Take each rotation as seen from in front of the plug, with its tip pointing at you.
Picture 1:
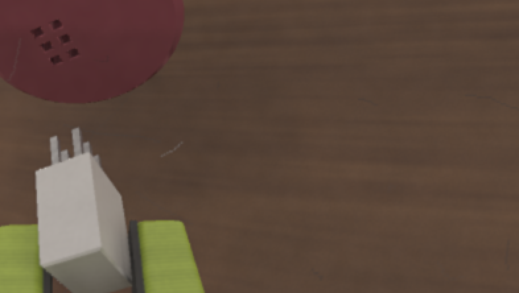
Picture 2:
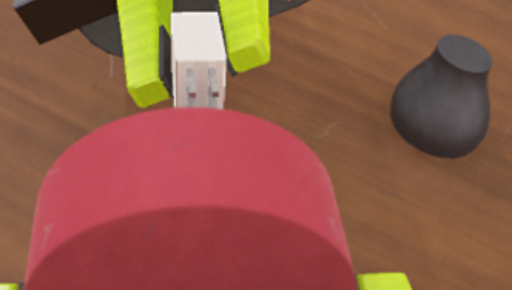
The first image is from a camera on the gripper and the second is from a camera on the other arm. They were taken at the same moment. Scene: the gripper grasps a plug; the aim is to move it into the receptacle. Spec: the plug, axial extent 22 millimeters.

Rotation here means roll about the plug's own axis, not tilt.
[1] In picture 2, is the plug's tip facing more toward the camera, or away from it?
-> toward
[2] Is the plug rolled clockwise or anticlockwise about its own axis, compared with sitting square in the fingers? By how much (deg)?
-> clockwise, 24.7 degrees
